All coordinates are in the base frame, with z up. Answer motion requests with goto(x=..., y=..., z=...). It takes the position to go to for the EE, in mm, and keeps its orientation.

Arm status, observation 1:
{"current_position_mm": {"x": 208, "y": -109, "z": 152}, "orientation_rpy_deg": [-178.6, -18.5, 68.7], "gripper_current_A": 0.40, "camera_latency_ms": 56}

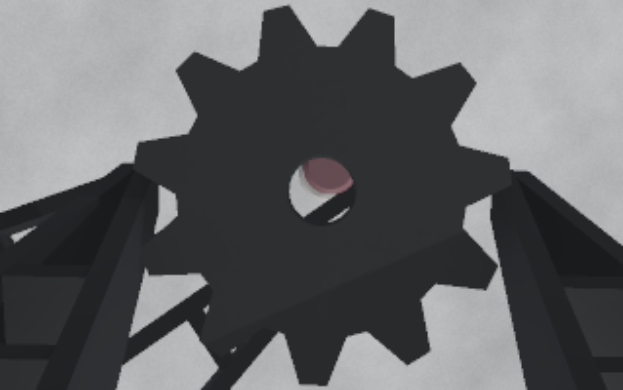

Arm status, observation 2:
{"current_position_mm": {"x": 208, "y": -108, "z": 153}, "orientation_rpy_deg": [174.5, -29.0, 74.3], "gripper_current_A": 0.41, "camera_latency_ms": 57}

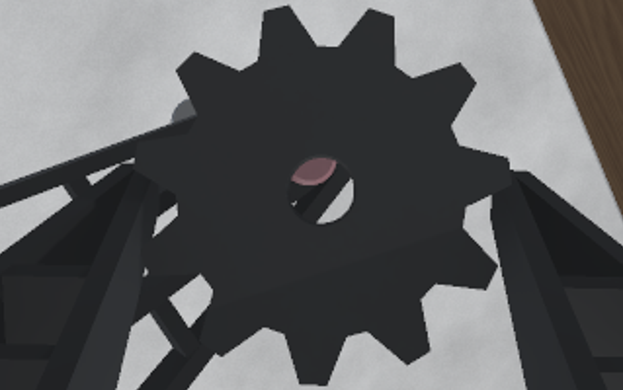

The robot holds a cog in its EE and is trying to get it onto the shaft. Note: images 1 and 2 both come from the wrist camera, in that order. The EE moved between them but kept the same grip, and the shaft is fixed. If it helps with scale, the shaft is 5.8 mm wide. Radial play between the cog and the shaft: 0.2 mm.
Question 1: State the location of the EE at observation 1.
{"x": 208, "y": -109, "z": 152}

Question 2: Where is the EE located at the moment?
{"x": 208, "y": -108, "z": 153}
